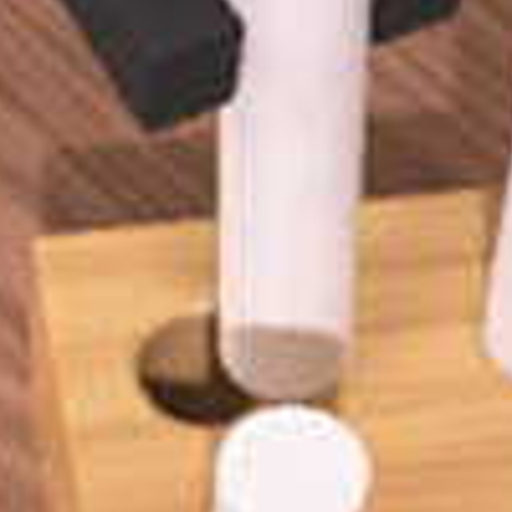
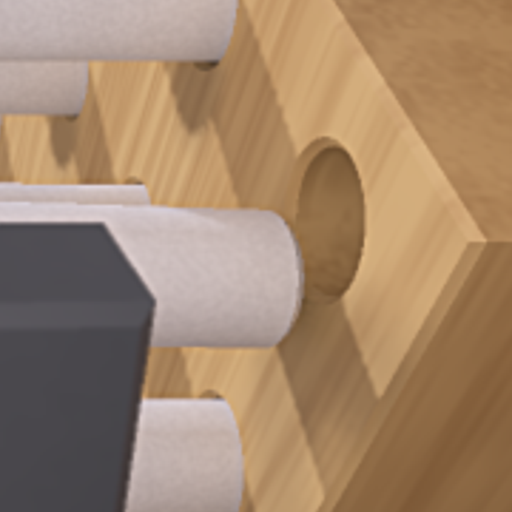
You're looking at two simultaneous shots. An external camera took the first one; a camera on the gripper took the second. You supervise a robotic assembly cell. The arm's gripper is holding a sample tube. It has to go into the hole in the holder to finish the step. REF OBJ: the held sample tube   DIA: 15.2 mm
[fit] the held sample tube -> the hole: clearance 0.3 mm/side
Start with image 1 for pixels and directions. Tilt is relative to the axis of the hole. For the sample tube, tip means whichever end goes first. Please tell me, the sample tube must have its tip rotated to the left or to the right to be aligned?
To the left.
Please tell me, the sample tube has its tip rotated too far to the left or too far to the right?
Too far to the right.
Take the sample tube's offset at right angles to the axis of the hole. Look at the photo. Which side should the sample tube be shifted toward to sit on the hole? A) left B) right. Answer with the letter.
A
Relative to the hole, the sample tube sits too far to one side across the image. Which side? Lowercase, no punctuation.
right
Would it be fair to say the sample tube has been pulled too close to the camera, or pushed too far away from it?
pushed
